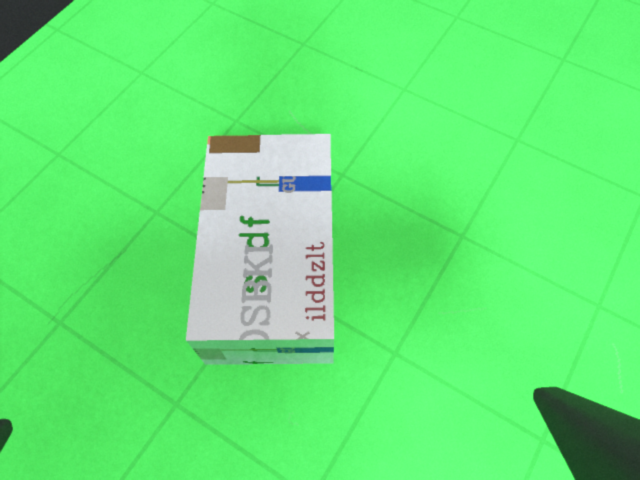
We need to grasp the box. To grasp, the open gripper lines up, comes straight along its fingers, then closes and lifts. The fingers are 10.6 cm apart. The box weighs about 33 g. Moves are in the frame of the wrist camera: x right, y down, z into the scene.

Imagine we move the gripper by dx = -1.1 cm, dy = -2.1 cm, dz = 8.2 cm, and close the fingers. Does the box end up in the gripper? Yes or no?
Yes

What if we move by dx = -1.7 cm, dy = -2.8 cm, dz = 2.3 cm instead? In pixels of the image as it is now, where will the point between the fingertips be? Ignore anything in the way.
(213, 266)
